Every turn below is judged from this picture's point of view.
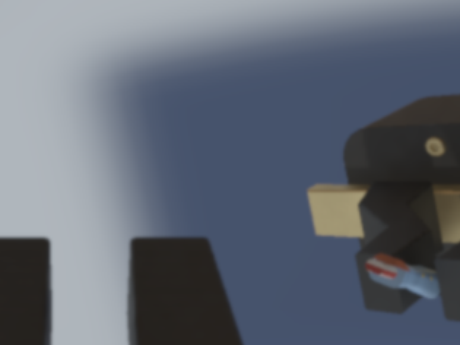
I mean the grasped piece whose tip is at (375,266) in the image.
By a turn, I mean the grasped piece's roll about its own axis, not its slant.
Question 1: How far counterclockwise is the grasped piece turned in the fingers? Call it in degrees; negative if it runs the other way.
-15
